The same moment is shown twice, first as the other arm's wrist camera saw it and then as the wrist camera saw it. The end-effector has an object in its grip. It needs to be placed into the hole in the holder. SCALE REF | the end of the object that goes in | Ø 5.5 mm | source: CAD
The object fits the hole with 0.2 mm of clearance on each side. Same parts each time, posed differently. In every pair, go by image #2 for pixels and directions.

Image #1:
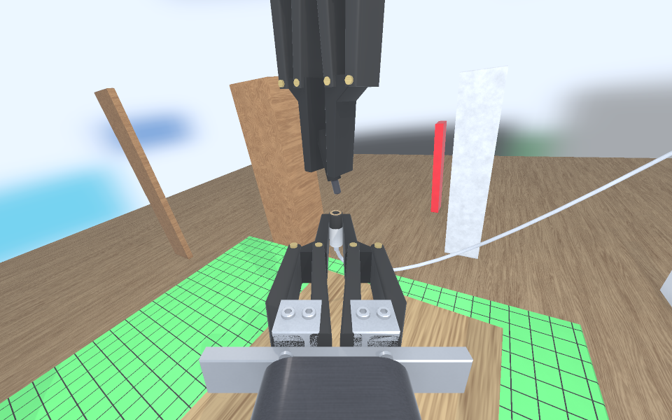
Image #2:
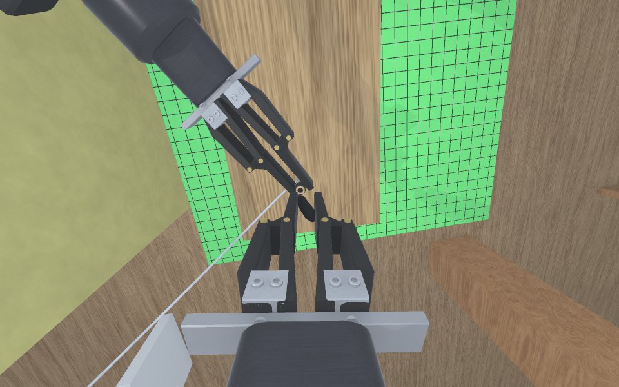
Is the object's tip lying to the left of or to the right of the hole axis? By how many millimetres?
left, 2.3 mm

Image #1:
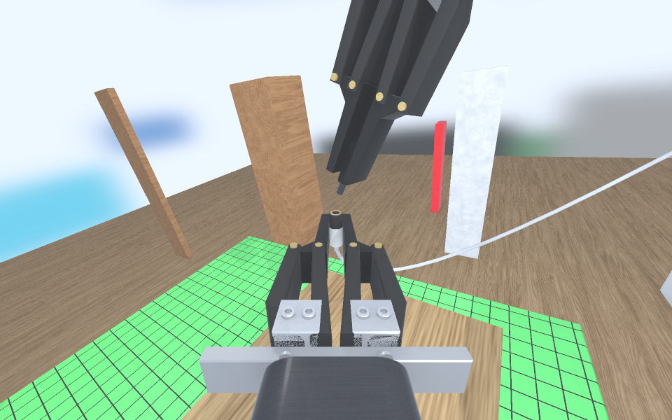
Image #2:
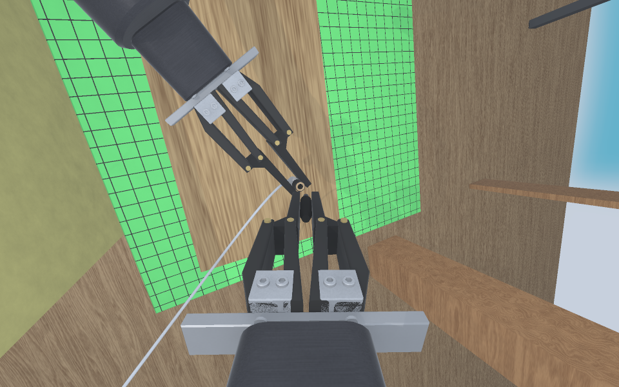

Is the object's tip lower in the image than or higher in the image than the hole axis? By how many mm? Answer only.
lower, 6.5 mm

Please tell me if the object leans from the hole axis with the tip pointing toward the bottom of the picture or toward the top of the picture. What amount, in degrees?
up, 7°

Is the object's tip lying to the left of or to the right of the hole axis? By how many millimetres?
right, 1.4 mm
